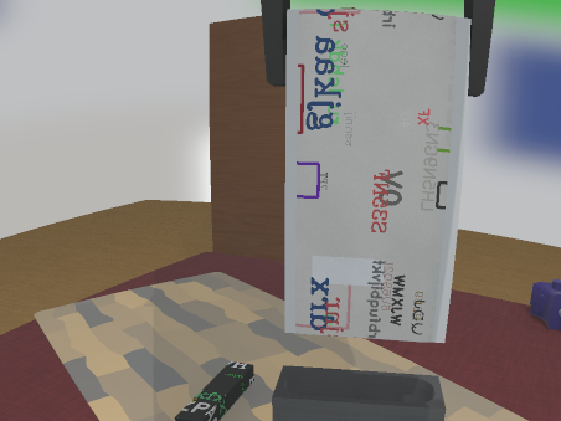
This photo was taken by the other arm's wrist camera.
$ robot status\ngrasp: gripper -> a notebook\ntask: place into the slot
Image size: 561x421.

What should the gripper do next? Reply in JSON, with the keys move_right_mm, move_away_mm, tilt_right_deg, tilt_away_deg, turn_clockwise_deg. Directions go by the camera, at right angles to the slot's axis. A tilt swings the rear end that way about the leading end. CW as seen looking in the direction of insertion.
{"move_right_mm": 0.0, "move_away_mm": 0.0, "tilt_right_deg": 0, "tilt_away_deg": 0, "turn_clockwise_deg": 0}
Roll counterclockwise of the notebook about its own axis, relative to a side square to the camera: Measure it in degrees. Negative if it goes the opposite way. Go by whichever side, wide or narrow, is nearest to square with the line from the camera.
0
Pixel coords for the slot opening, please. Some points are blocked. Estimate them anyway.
[360, 385]
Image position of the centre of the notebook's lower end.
[363, 327]
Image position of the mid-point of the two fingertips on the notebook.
[375, 87]
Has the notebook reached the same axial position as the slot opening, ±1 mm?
no
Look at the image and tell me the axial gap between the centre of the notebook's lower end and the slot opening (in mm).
26.5 mm
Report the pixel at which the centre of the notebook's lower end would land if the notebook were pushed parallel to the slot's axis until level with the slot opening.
[360, 385]
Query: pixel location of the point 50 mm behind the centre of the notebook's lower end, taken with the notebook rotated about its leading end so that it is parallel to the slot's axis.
[370, 203]
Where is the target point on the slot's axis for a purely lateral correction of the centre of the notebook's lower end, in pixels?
[363, 327]
